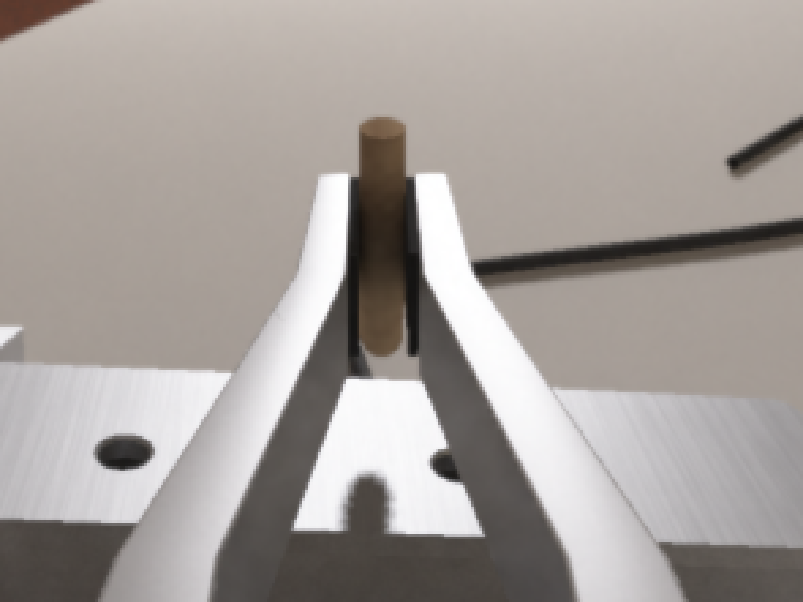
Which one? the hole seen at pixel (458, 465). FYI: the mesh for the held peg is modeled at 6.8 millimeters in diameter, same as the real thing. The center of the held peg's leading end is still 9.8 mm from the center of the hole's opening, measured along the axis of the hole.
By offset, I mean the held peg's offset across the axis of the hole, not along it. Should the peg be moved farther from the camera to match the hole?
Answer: No

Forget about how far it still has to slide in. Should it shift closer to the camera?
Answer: Yes

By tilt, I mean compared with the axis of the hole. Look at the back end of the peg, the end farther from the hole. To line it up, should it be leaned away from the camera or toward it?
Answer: Away

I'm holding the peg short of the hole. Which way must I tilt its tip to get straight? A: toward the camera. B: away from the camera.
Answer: A

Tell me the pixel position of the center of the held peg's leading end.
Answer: [381, 352]

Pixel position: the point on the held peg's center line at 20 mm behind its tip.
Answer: [382, 240]

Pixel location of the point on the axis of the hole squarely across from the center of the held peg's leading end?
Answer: [465, 404]

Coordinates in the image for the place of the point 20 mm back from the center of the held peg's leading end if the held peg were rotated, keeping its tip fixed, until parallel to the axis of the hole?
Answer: [394, 232]

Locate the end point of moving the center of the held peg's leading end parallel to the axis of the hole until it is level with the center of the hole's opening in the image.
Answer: [375, 409]
